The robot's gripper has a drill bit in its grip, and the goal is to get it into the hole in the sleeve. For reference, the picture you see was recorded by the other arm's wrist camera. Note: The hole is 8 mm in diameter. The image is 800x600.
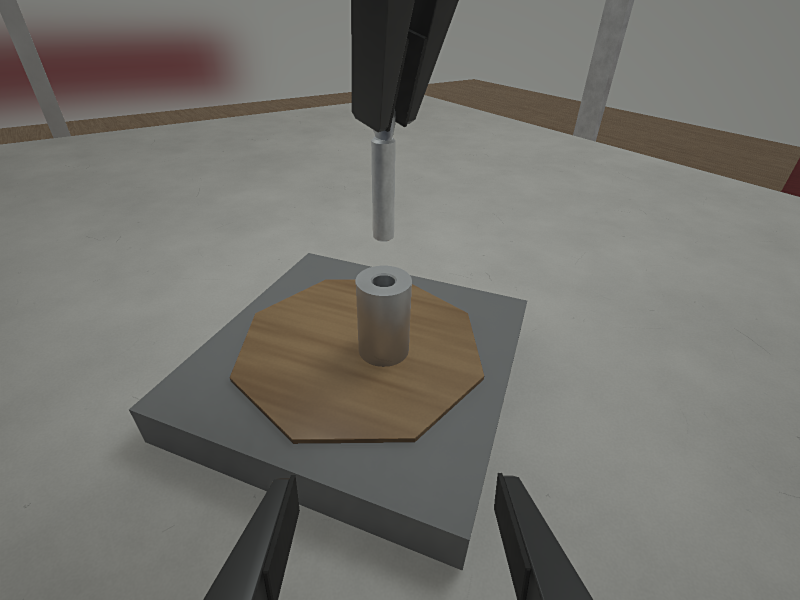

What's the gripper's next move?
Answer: It's lined up and straight, so slide it straight in.
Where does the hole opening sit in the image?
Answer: [383, 279]
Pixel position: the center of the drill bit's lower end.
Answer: [383, 237]
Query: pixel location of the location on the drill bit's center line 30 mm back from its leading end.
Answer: [383, 143]
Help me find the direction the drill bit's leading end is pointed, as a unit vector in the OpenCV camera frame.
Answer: [-0.02, 0.81, 0.58]
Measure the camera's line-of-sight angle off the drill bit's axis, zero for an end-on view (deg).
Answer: 62.5 degrees
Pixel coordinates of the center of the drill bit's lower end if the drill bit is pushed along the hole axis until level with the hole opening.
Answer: [383, 279]
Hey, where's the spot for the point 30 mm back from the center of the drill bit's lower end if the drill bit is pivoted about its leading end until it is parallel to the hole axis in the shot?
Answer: [383, 143]
